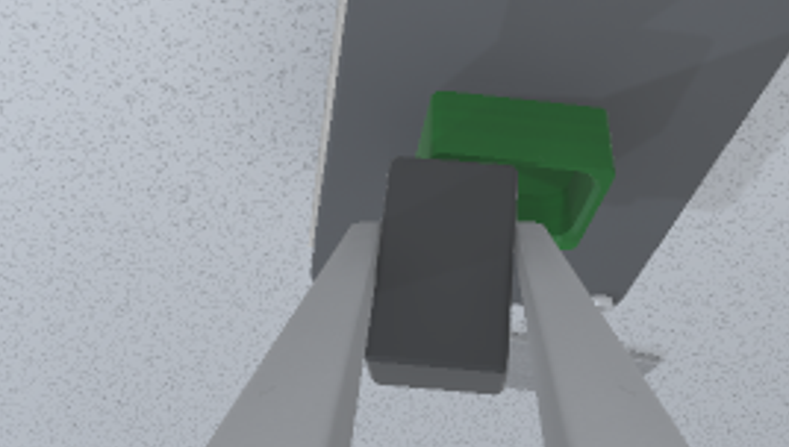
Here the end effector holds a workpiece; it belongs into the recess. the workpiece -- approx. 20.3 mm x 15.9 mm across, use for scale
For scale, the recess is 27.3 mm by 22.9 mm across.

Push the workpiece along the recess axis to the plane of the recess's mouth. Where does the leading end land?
[454, 159]
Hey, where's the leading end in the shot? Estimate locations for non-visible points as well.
[454, 179]
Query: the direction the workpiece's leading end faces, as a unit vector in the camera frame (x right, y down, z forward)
[0.09, -0.86, 0.51]
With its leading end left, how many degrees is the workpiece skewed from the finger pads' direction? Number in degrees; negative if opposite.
-5
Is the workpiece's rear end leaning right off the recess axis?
No
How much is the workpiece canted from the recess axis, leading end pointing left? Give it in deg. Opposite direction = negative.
-5
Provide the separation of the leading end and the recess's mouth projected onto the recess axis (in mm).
3.8
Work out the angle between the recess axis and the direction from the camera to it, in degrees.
58
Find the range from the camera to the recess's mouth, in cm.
17.2 cm
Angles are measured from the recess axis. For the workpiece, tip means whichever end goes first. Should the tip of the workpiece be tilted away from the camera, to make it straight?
Yes
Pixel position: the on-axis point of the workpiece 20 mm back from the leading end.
[443, 300]
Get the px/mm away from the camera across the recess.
3.1
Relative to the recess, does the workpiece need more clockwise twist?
Yes.
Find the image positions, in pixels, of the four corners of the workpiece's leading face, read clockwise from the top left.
[394, 156], [514, 165], [510, 201], [398, 192]
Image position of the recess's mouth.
[508, 205]
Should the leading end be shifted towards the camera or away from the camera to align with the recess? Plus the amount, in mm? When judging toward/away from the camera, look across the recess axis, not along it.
14.3 mm away
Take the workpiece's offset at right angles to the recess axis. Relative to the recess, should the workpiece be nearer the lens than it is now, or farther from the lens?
Farther
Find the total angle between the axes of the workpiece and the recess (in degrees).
11
